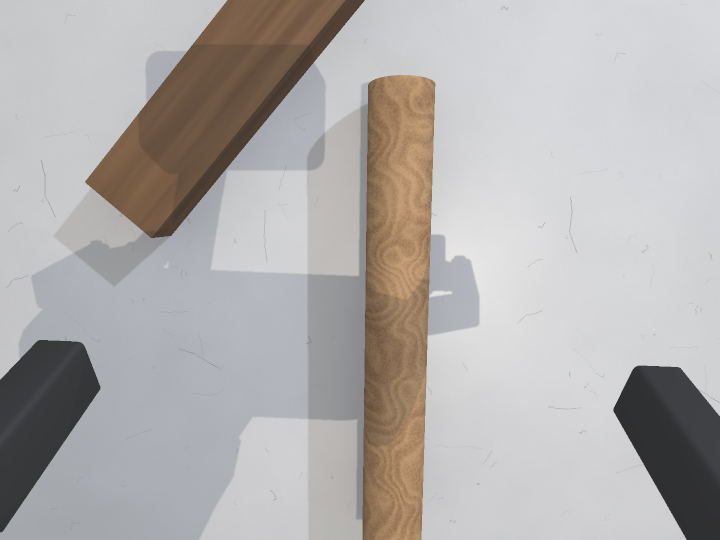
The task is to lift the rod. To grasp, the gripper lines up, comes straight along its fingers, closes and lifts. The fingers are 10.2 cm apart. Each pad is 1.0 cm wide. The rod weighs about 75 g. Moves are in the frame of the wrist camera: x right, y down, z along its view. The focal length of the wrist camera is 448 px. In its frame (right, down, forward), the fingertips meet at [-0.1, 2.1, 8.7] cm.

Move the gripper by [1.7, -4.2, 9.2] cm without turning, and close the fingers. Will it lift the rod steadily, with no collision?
No.
